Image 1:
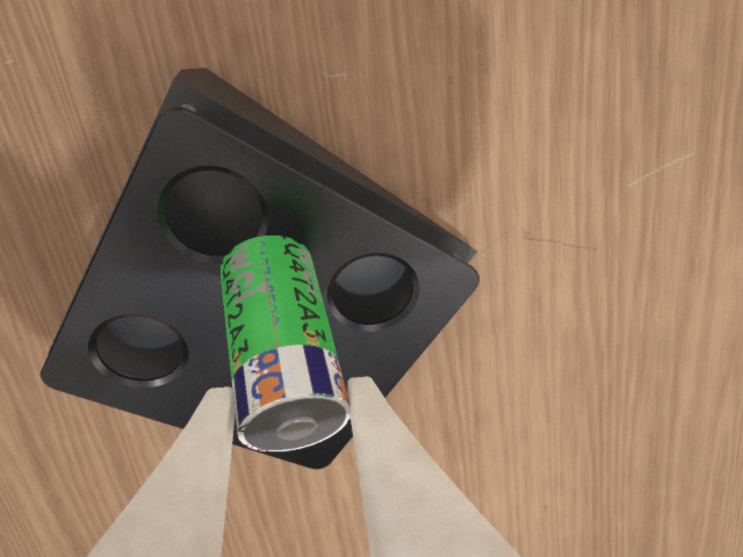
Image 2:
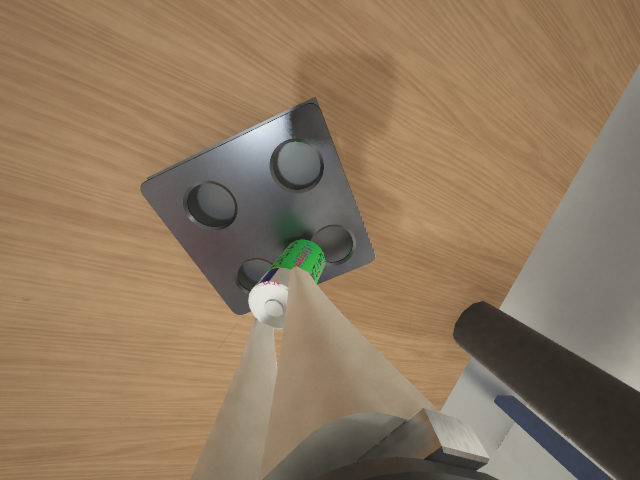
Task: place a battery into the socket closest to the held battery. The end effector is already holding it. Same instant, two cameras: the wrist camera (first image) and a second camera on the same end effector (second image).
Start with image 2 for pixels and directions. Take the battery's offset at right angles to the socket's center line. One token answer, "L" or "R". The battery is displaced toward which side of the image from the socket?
L
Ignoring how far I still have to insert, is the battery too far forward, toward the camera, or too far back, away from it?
It's too far back.
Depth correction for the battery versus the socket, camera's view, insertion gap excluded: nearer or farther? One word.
nearer
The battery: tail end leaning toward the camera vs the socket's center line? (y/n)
Yes
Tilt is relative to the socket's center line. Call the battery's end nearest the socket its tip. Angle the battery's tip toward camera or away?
toward
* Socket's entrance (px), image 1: (213, 216)
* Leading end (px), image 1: (267, 267)
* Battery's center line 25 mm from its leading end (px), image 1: (280, 337)
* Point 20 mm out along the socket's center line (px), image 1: (205, 250)
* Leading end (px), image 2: (305, 258)
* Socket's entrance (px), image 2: (333, 246)
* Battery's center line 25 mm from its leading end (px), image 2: (292, 279)
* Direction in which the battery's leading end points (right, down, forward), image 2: [0.22, -0.37, 0.90]
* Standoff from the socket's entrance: 7.6 mm
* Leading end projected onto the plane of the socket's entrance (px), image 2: (304, 252)
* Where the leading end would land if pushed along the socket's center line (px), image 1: (267, 254)
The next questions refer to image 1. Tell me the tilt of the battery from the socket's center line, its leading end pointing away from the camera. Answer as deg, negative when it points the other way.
-15
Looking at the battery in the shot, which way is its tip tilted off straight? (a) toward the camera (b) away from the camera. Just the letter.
a
